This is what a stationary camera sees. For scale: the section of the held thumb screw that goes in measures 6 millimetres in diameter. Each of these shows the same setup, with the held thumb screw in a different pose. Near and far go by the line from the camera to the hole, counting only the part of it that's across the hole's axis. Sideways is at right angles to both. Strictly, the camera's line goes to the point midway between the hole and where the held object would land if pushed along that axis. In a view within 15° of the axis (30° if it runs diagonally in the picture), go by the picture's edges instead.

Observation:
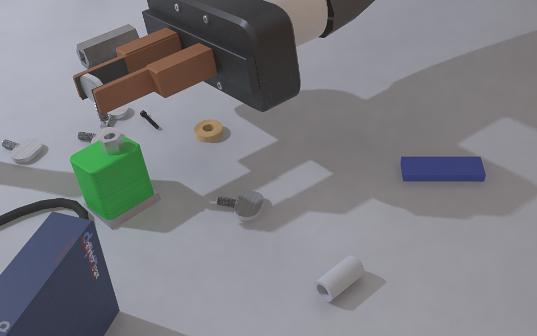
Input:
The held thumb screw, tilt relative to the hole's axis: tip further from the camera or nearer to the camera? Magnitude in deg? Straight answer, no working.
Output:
0 deg
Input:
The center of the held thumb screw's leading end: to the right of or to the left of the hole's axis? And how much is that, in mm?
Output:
0.0 mm
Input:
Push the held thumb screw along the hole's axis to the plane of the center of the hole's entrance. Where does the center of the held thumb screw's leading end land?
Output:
(109, 136)
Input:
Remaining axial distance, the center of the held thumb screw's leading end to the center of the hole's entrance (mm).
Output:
11.6 mm

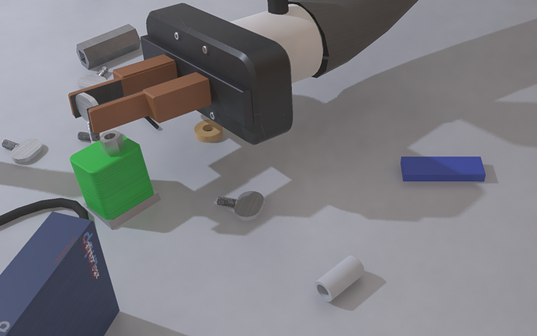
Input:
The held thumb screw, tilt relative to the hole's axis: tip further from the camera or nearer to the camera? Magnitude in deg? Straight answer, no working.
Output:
Nearer, 1 deg
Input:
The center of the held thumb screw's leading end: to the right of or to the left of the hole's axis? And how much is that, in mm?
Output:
Left, 8.5 mm
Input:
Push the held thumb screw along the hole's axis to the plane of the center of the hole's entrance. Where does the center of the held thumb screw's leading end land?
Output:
(96, 142)
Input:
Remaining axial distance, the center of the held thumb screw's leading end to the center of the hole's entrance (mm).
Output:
1.8 mm

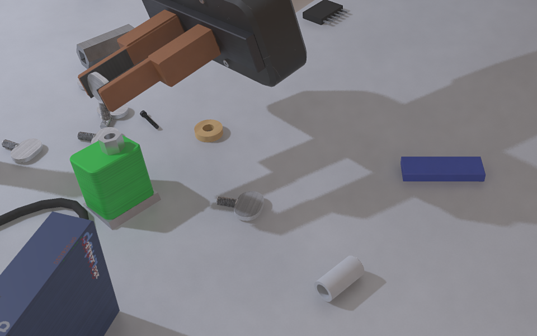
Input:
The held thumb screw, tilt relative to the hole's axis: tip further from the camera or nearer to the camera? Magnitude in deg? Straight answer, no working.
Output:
Further, 9 deg
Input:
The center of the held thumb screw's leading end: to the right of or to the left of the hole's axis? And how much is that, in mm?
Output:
Right, 1.2 mm
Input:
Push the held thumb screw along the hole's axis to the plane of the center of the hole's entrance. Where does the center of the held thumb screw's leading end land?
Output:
(111, 135)
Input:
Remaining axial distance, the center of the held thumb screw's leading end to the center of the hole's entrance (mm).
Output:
12.1 mm

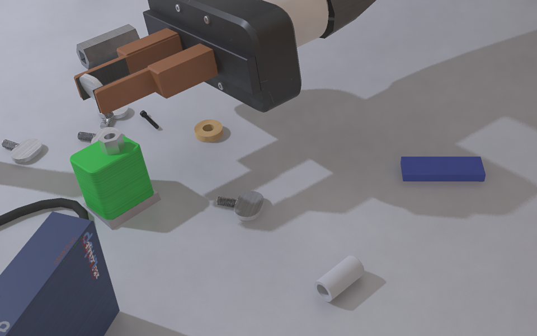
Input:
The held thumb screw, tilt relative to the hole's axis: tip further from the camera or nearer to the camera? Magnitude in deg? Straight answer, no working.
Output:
Further, 3 deg
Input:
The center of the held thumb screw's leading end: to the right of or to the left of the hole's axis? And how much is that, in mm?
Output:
Right, 3.5 mm
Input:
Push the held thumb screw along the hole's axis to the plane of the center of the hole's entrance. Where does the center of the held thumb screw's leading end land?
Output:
(115, 133)
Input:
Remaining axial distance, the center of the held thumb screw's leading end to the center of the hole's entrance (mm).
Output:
12.2 mm

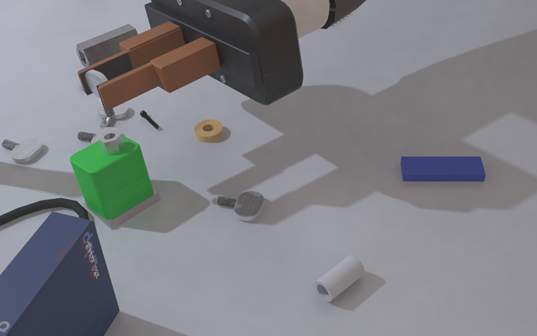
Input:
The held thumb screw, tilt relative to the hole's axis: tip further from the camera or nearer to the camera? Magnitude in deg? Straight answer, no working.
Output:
Nearer, 3 deg
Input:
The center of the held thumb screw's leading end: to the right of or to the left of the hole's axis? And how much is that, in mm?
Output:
Right, 4.2 mm
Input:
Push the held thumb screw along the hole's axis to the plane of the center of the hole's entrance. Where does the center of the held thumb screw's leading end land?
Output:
(115, 131)
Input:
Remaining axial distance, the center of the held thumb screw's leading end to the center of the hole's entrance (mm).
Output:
11.6 mm

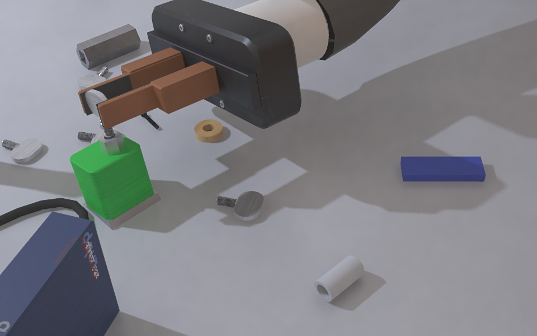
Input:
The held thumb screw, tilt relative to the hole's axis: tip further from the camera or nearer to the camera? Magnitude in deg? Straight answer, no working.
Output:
Nearer, 5 deg
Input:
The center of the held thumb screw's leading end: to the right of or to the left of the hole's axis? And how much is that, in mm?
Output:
Right, 0.3 mm
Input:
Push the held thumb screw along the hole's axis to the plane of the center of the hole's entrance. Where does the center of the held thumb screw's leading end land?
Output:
(110, 135)
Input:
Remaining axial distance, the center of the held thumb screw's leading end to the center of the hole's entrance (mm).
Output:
0.6 mm

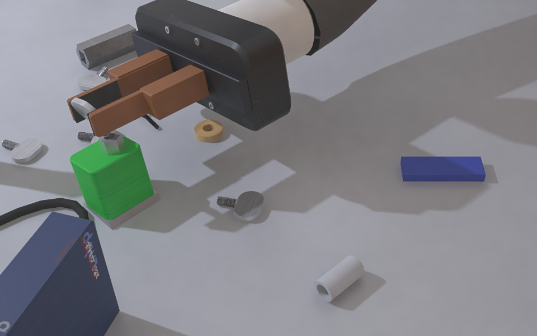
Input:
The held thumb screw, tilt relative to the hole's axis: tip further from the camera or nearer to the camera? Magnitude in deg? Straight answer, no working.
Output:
Further, 6 deg
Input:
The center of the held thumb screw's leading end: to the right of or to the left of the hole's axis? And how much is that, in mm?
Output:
Left, 1.1 mm
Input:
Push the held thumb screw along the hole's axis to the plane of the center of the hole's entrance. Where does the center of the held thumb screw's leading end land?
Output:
(107, 135)
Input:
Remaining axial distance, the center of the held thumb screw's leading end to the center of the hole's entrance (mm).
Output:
1.1 mm

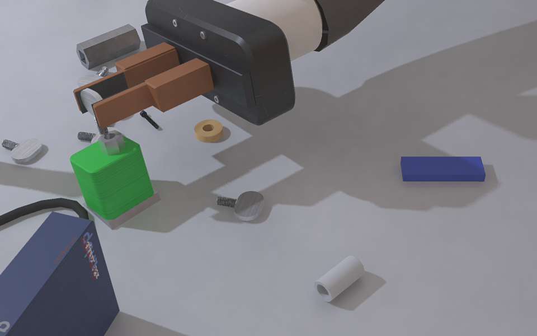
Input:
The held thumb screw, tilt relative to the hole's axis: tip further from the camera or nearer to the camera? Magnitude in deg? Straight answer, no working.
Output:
0 deg
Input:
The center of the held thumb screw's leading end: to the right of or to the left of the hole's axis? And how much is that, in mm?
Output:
Left, 2.7 mm
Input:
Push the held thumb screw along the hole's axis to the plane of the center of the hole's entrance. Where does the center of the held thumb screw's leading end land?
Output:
(104, 133)
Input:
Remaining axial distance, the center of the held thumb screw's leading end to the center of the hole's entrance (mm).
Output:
0.2 mm
